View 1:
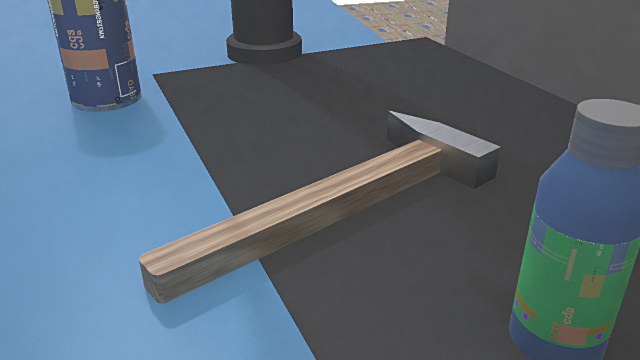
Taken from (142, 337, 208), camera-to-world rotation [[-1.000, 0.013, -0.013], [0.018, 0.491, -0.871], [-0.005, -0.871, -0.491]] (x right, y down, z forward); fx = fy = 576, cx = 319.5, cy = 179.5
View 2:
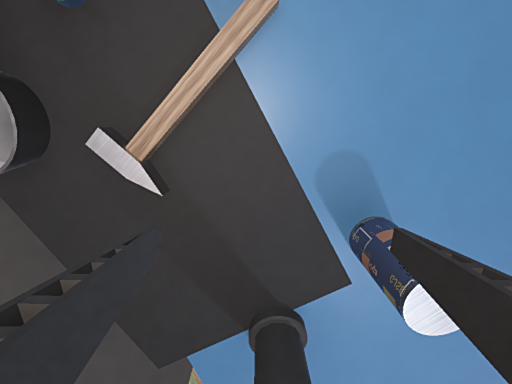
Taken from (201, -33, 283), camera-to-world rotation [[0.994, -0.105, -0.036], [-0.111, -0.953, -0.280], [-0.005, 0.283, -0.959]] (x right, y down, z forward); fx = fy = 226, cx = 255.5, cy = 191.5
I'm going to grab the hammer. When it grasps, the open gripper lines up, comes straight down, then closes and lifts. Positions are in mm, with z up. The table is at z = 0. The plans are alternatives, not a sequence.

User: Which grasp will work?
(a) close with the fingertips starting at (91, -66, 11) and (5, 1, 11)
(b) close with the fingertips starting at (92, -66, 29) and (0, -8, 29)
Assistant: (a)

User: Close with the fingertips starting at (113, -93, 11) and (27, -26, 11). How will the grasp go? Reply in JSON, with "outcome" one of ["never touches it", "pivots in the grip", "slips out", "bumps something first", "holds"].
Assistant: {"outcome": "bumps something first"}

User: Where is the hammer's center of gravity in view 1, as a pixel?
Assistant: (428, 155)
